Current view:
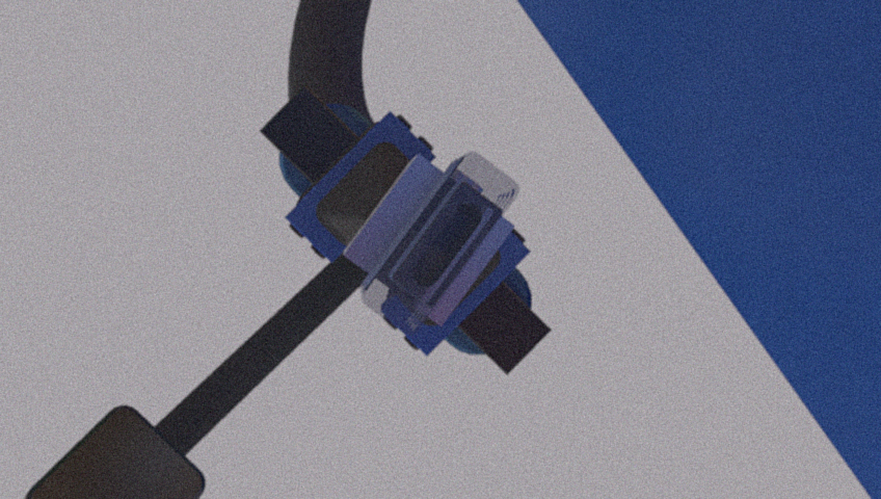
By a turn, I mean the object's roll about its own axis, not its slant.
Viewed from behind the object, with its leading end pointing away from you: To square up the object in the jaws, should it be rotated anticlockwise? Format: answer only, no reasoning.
yes
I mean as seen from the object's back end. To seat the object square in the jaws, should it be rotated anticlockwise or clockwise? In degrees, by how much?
anticlockwise, 8°
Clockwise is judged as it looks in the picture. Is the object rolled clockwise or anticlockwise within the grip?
anticlockwise
